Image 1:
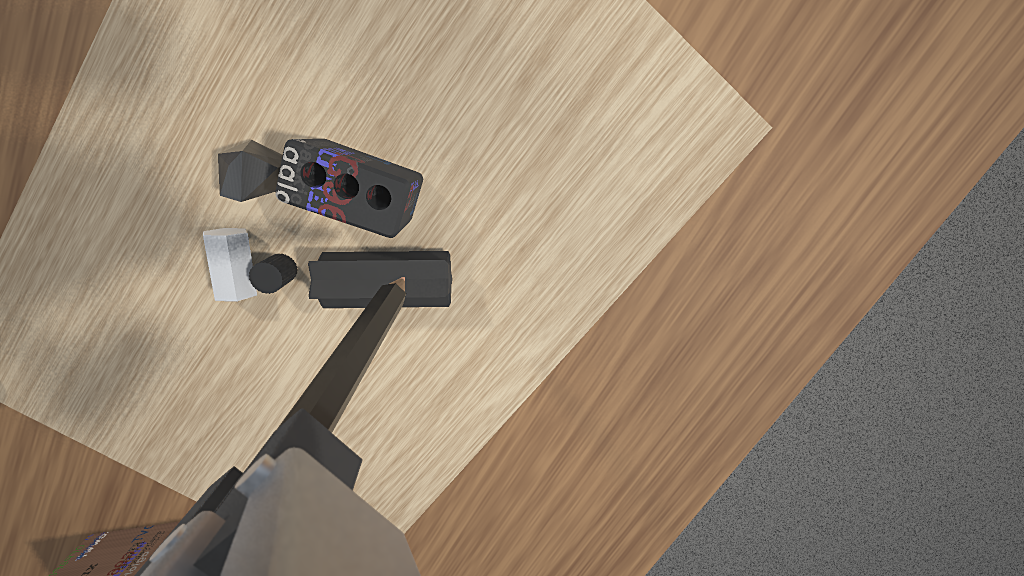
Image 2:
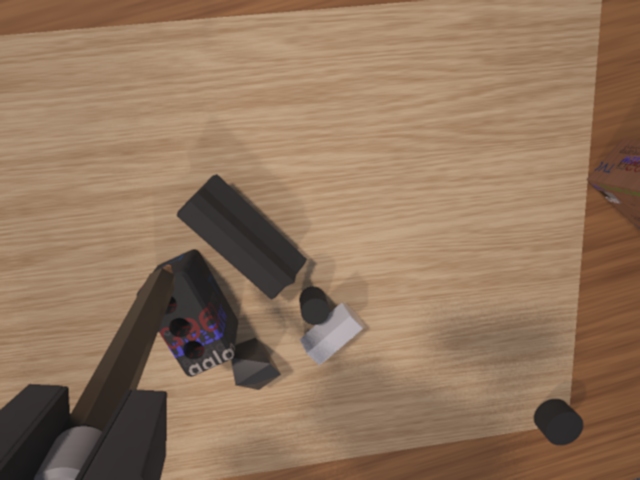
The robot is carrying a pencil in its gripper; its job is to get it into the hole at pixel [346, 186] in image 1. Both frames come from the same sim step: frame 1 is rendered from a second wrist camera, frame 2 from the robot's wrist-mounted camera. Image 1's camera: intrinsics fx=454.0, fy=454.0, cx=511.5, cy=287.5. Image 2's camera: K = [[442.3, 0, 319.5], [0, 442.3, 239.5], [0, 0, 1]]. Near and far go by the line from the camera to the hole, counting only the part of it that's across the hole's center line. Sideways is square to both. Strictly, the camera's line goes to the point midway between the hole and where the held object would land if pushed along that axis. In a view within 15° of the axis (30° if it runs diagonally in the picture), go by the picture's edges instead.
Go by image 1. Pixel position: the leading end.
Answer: (403, 278)
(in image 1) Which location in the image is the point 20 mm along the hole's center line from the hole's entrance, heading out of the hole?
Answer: (331, 191)
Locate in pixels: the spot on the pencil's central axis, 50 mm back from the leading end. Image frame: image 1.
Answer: (367, 335)
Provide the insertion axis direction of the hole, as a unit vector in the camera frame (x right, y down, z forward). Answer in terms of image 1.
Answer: [-0.04, -0.32, 0.95]
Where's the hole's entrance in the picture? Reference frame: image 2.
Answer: (179, 327)
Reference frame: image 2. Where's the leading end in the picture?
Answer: (169, 266)
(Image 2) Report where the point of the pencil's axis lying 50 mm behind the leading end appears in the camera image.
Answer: (146, 314)
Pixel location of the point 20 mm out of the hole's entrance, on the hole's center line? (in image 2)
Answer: (171, 347)
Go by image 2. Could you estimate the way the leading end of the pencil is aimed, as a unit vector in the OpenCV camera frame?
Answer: [-0.18, -0.26, 0.95]
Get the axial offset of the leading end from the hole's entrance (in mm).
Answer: 29.4 mm
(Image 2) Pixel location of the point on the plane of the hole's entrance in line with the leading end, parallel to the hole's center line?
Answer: (182, 246)
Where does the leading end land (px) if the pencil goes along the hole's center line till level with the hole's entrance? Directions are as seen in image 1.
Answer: (415, 259)
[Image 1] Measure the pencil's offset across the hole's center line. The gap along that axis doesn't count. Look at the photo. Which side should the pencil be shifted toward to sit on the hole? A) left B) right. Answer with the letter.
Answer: A
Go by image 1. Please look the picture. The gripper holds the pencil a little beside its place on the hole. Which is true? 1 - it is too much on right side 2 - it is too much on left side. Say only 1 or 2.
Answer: 1
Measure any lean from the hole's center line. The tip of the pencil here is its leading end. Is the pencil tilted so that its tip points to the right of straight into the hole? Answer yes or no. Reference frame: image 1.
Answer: yes
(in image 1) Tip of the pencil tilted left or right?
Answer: Right
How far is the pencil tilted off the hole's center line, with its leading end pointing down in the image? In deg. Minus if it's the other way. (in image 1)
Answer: -4
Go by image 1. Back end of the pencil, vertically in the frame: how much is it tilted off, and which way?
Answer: 4°, down
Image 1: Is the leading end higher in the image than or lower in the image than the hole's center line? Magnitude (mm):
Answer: Lower, 34.2 mm
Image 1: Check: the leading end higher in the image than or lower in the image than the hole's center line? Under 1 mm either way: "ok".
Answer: Lower
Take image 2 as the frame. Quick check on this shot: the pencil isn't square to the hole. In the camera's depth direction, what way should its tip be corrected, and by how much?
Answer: Toward the camera, 3°
